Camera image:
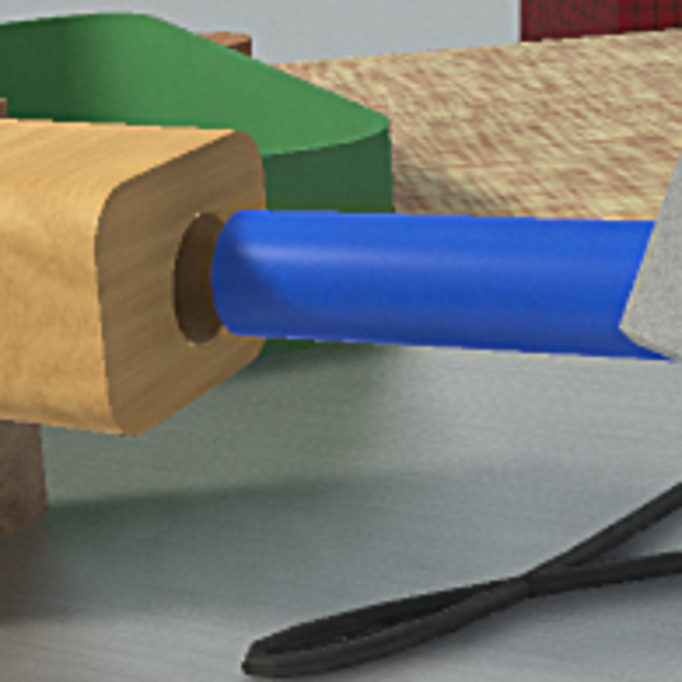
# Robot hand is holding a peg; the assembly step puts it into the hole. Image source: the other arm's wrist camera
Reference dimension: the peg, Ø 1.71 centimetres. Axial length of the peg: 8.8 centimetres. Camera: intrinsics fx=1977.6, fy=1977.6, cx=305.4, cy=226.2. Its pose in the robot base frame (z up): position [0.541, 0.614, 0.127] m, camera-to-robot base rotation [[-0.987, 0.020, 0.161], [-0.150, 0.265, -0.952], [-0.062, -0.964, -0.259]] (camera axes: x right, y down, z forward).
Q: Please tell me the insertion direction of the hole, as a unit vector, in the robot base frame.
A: [0.95, -0.31, 0.00]
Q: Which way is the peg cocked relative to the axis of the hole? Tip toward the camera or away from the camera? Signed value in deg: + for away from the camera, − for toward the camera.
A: 1
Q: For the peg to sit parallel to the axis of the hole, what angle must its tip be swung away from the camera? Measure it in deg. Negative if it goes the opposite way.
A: -1
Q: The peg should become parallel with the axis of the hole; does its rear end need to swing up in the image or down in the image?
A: down
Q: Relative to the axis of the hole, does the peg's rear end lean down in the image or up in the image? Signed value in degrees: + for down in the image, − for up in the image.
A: -2
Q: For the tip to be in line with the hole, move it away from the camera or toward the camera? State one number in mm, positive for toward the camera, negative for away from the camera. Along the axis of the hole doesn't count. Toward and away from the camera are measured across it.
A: -6
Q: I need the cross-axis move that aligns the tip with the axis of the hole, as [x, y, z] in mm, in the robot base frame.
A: [-1.6, -4.8, -3.1]
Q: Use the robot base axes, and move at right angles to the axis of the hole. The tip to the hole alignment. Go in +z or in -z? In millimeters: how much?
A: -z, 3 mm
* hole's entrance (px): (208, 279)
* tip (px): (243, 272)
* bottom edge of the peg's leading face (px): (240, 335)
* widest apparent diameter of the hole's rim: 131 px
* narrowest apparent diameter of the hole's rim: 64 px
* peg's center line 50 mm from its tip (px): (595, 287)
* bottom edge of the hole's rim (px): (203, 344)
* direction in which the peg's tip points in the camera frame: [-0.89, -0.03, 0.46]
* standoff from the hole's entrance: 9 mm
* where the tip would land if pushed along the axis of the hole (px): (189, 268)
